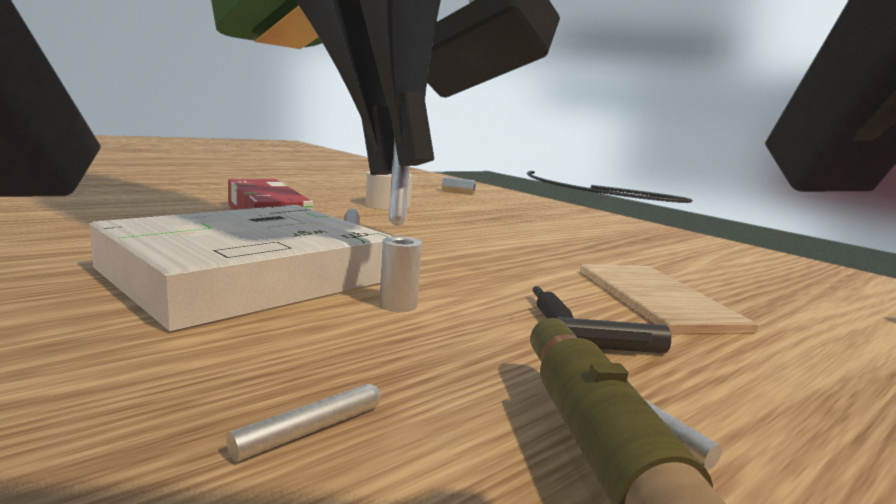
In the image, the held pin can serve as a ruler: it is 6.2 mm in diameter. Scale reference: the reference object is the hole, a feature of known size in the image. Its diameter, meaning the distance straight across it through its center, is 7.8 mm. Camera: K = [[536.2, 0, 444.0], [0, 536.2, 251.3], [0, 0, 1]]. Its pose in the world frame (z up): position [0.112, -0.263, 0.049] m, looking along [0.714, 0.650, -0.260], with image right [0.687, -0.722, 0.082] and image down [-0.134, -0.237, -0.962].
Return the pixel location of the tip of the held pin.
(396, 225)
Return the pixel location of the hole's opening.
(402, 241)
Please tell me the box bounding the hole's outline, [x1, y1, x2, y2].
[391, 238, 413, 244]
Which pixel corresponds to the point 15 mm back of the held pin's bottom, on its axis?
(399, 184)
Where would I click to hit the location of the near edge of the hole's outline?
(402, 243)
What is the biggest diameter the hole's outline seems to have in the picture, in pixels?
21
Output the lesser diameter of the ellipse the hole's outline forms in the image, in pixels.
5
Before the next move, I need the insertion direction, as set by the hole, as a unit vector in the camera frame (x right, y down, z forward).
[-0.08, 0.96, 0.26]
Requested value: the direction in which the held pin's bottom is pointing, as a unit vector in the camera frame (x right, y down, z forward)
[-0.05, 0.98, -0.19]
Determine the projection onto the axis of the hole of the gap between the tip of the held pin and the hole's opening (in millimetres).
6.7
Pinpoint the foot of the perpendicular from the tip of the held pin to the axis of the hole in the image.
(403, 223)
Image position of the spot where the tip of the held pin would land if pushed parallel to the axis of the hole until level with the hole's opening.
(395, 243)
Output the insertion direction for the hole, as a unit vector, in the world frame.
[0.00, 0.00, -1.00]
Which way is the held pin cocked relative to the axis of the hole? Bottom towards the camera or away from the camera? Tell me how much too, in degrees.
26 deg towards
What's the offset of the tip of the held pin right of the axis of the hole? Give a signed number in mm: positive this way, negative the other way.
-2.3
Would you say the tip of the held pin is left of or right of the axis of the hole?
Left
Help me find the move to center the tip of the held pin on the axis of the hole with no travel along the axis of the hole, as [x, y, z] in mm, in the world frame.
[4.6, 1.6, 0.0]
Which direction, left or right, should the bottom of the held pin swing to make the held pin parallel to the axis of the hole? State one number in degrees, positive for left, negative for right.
0
